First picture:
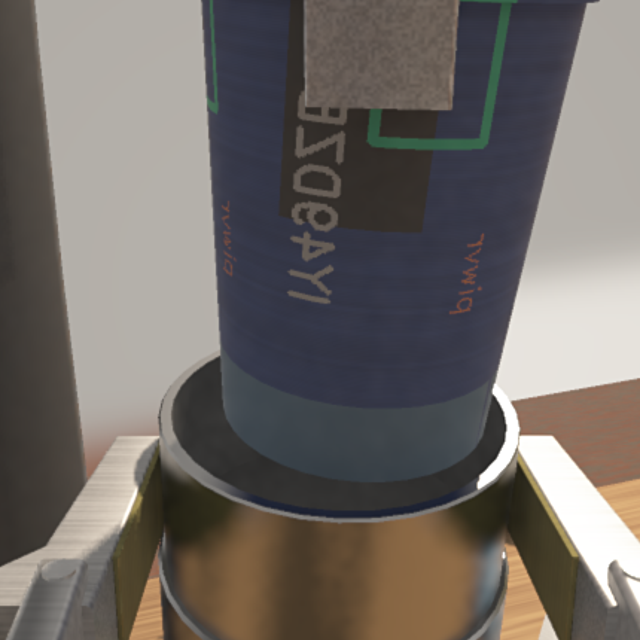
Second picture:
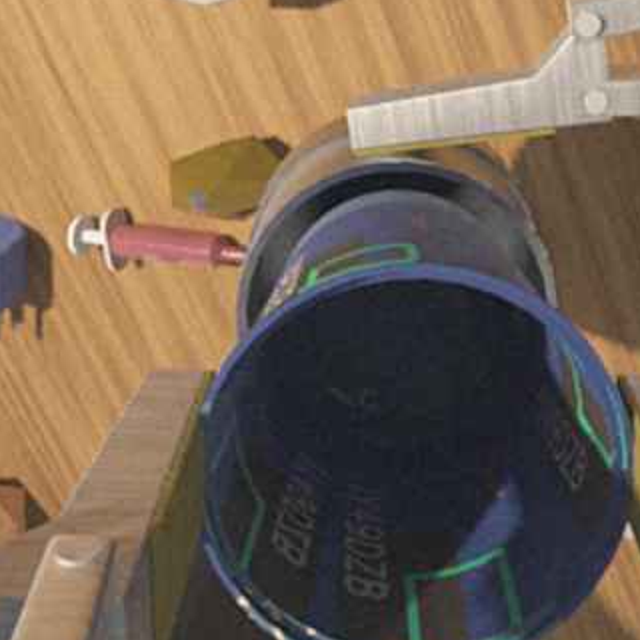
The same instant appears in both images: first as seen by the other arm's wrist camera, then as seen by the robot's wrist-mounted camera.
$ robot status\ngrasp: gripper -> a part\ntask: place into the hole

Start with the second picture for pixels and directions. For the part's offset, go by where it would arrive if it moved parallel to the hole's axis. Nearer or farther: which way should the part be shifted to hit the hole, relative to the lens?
Farther

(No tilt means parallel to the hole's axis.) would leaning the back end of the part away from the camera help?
yes
